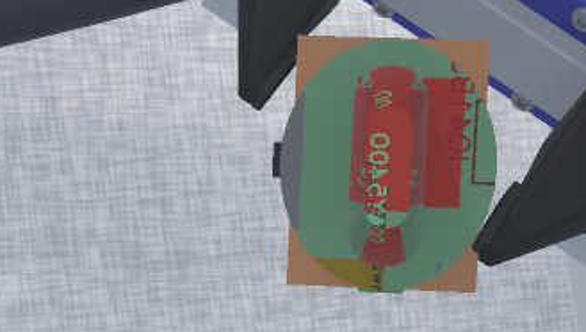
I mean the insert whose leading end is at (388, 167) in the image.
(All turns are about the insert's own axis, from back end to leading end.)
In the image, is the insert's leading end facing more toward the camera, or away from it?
Toward
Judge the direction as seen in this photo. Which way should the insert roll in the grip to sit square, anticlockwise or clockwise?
Clockwise
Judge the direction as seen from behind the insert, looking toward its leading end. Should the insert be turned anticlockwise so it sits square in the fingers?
Yes
